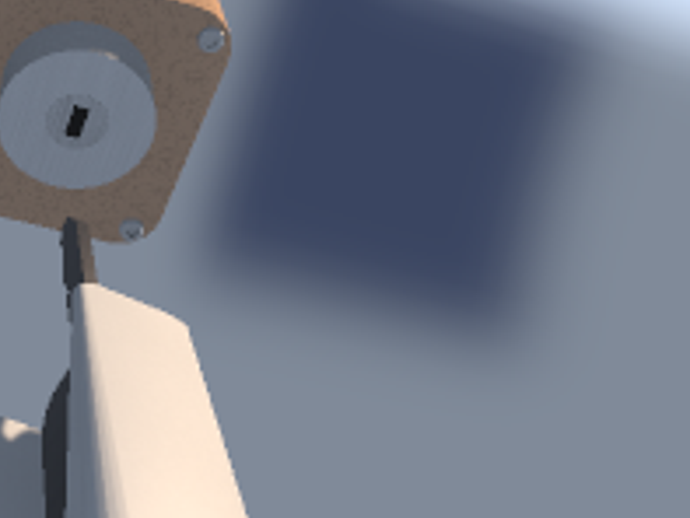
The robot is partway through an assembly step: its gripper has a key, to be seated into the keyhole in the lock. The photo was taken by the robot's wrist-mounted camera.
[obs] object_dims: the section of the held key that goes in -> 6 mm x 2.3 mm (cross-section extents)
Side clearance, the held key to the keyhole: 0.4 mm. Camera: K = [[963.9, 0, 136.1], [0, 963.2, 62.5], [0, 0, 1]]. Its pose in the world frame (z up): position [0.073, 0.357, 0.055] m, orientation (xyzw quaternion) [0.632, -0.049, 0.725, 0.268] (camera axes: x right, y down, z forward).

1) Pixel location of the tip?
(71, 223)
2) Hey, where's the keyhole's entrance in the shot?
(76, 122)
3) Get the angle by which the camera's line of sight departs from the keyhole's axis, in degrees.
30.3°
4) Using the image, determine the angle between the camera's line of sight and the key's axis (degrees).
37.7°
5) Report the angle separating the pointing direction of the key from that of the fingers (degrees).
5.3°
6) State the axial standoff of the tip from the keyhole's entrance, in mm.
32.6 mm
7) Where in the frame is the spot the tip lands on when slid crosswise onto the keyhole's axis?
(77, 225)
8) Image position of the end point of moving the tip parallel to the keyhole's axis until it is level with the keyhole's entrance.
(72, 120)
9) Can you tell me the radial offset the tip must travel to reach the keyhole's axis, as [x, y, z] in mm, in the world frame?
[0.0, -0.1, 1.0]
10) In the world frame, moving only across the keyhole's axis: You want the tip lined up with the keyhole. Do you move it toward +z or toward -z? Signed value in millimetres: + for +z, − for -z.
1.0
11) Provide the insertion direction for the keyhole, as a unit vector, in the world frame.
[1.00, 0.00, 0.00]
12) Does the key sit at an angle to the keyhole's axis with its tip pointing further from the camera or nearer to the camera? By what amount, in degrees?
Nearer, 1.2°
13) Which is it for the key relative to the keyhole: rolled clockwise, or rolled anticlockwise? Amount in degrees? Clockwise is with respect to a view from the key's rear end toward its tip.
Can't tell exactly from this view: somewhere between 17.0° clockwise and 13.0° anticlockwise. I'd look again from closer, or from another side.
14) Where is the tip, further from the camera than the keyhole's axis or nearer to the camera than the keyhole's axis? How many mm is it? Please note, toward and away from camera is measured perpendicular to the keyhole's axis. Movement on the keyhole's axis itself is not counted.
Nearer, 0.4 mm
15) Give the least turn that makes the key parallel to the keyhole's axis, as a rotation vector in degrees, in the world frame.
[0, -5, 0]
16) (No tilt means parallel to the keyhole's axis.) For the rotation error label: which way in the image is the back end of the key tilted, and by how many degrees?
Right, 4.9°
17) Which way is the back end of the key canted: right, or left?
It's canted right.
